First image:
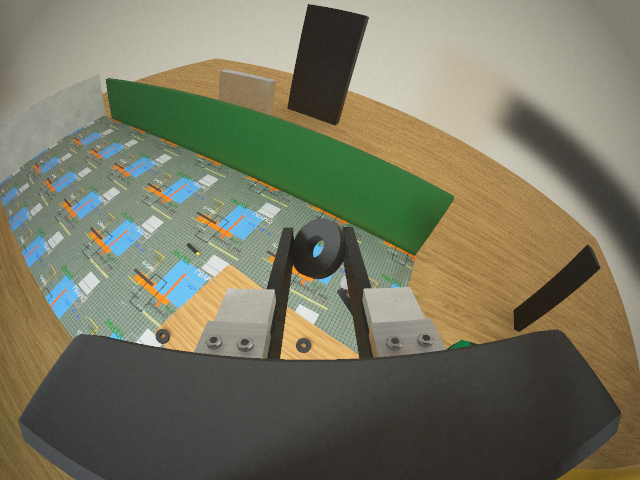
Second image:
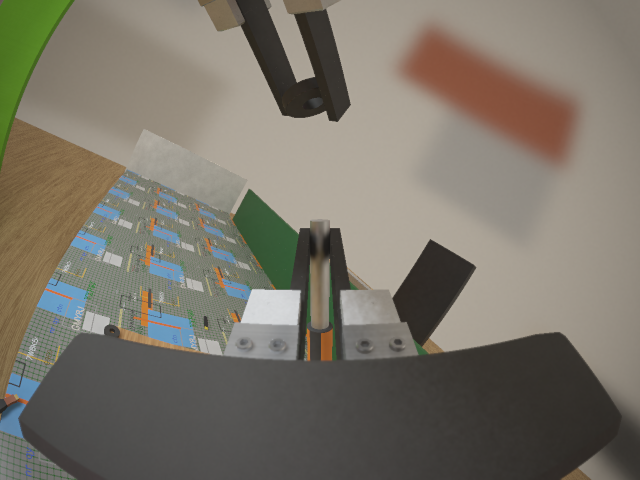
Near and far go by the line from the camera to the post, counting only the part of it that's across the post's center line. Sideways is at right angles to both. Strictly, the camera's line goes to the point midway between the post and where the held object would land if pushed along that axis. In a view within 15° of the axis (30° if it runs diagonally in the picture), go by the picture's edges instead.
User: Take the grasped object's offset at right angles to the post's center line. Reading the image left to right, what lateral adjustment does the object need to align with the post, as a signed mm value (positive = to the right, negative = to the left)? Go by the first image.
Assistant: +4 mm

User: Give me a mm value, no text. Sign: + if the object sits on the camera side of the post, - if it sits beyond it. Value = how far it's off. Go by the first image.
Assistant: -2

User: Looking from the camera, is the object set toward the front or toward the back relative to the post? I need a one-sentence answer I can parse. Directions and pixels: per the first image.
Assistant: It is set toward the back.

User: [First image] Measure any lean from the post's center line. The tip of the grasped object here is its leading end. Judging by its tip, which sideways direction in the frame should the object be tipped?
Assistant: Left

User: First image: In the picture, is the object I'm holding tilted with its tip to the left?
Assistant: No

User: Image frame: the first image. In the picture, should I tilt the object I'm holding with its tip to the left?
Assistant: Yes
